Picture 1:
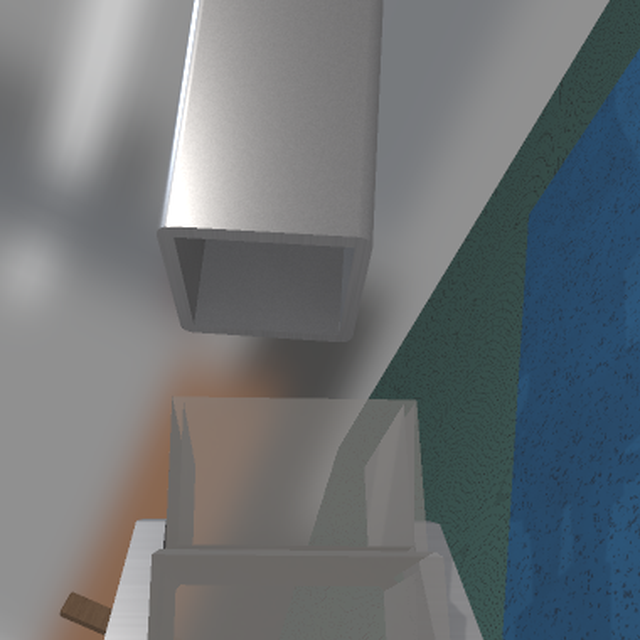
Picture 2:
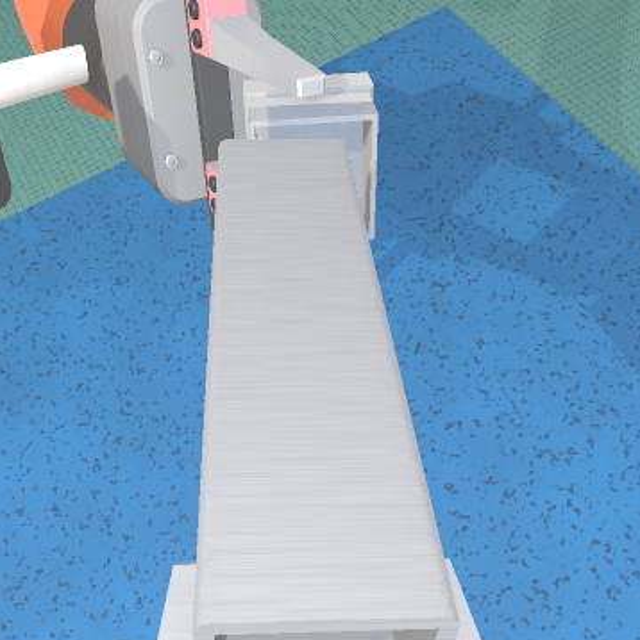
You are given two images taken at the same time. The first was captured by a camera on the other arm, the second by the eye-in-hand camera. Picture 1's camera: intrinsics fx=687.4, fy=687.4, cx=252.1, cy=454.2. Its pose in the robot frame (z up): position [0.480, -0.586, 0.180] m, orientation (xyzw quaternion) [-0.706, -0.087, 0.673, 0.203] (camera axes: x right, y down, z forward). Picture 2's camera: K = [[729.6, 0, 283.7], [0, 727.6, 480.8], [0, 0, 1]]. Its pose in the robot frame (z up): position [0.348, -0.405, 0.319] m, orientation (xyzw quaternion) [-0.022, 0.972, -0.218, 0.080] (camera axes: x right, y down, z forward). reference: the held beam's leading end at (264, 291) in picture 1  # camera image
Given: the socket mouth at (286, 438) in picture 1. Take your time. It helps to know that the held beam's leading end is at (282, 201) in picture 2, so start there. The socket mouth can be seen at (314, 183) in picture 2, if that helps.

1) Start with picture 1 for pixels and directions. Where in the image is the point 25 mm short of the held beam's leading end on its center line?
(277, 161)
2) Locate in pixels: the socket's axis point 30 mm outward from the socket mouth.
(284, 275)
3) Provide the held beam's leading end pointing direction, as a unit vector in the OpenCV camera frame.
[-0.09, 0.95, -0.31]
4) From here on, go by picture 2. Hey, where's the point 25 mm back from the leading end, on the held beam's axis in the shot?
(286, 252)
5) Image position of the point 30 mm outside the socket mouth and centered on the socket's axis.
(322, 228)
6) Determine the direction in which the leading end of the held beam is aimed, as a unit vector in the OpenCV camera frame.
[-0.04, -0.73, 0.69]
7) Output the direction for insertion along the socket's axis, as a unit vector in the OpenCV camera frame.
[-0.03, -0.67, 0.75]
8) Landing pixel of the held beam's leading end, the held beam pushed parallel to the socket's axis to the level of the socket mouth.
(279, 171)
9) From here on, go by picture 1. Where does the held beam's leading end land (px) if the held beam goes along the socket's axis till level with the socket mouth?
(265, 417)
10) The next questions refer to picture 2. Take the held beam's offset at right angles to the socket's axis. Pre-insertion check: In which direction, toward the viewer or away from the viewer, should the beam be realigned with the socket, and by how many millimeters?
Away from the viewer, 5 mm
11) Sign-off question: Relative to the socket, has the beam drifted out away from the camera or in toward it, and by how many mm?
In toward the camera, 5 mm
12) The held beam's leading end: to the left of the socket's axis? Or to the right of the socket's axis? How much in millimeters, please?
9 mm left
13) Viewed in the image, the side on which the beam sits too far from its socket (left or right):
Left
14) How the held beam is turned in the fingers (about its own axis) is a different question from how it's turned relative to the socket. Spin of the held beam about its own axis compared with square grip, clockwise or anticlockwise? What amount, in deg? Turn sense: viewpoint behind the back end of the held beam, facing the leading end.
0.3° anticlockwise
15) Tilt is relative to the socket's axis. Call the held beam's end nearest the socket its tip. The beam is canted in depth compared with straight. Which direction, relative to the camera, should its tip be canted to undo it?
Away from the camera
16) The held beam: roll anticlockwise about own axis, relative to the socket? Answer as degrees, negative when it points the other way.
-3.2
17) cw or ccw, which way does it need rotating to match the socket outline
ccw
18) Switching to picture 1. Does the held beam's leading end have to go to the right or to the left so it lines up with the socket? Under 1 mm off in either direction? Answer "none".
Right
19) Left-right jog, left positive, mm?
-3 mm
